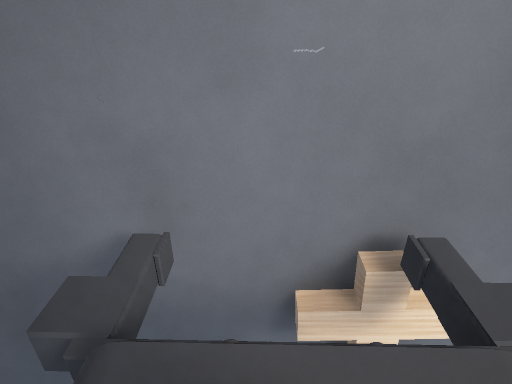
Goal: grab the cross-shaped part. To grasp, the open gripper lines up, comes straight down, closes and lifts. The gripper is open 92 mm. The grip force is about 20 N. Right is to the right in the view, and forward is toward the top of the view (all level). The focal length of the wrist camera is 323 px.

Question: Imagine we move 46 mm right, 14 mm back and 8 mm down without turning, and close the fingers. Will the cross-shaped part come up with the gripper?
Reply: Yes.

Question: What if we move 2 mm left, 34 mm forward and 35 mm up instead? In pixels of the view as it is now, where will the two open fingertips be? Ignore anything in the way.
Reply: [114, 223] and [479, 227]
